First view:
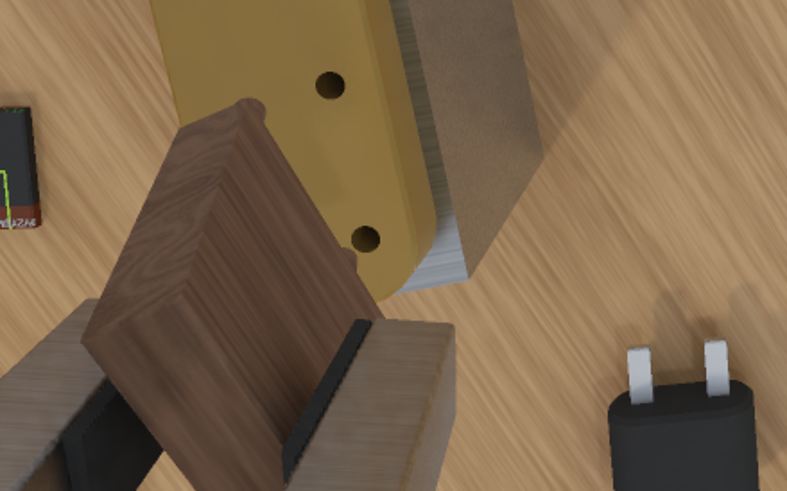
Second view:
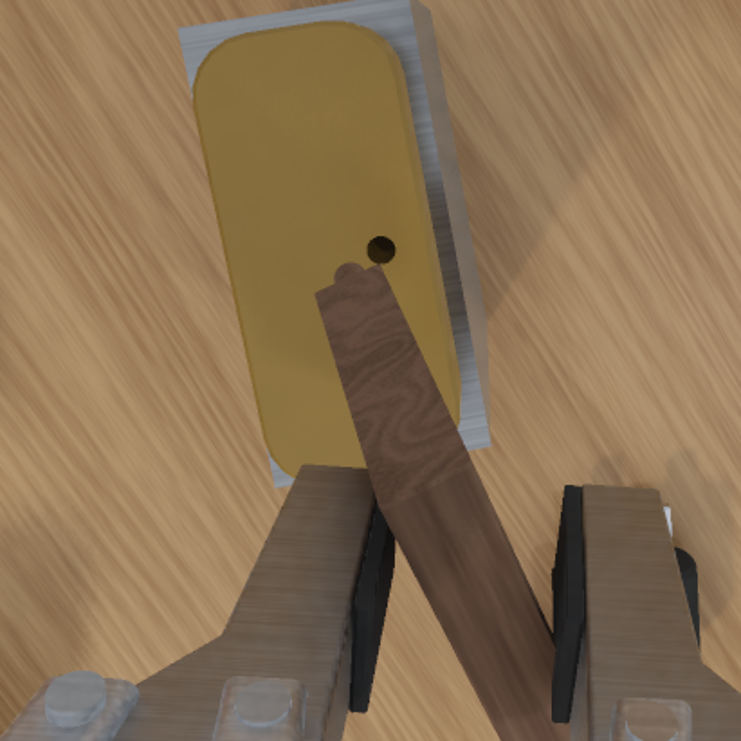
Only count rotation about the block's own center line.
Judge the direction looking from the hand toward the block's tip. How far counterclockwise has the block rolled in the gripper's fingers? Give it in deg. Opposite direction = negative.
26.2
